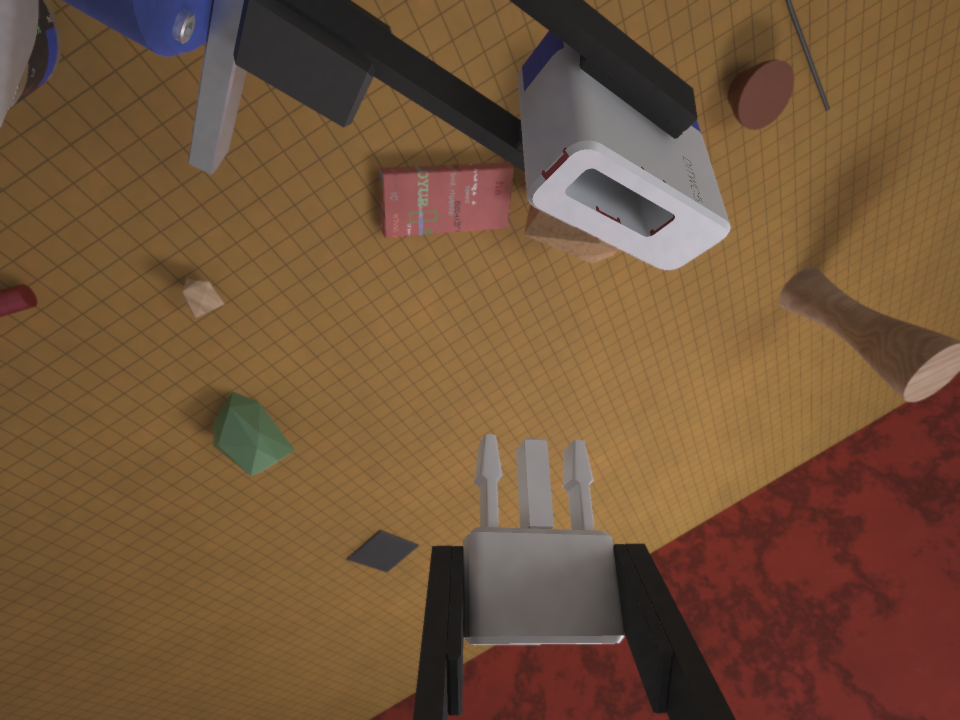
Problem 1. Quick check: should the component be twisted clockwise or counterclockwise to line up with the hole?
clockwise
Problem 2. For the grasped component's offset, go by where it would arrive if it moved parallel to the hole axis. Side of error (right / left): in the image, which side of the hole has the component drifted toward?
Left
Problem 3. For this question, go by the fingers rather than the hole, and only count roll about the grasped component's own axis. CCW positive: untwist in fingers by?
+11°
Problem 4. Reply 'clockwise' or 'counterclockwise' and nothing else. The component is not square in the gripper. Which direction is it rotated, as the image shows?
clockwise
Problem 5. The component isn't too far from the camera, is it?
Yes, it is.
